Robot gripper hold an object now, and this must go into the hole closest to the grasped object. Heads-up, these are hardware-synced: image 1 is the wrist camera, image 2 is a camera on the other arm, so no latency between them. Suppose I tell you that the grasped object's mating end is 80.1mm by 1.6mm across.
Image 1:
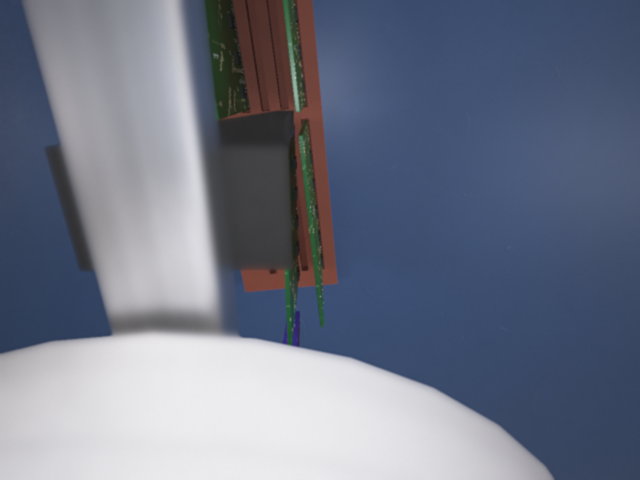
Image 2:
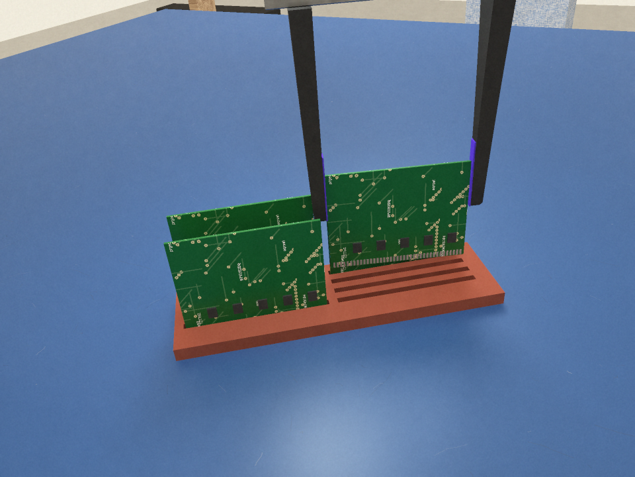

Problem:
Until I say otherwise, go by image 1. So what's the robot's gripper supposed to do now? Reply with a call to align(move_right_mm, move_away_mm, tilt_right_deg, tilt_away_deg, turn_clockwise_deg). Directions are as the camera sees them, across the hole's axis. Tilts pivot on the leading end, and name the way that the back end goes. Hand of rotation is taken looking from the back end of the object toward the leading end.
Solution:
align(0.2, 0.4, 0, 0, -5)
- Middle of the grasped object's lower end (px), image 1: (295, 205)
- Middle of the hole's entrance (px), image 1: (296, 201)
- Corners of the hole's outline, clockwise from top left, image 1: (282, 120), (290, 120), (308, 270), (301, 271)
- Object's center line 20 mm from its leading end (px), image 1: (293, 218)
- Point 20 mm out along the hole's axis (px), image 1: (294, 214)
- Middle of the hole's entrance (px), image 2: (397, 270)
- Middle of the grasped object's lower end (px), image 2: (397, 260)
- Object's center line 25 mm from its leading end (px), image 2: (397, 225)
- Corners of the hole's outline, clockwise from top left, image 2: (330, 279), (461, 258), (463, 261), (332, 283)
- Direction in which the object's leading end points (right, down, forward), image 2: [0.07, 0.83, 0.55]
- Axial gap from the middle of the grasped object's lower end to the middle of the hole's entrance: 7 mm
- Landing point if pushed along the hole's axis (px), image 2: (397, 270)
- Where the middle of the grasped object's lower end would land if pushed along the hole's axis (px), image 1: (296, 201)
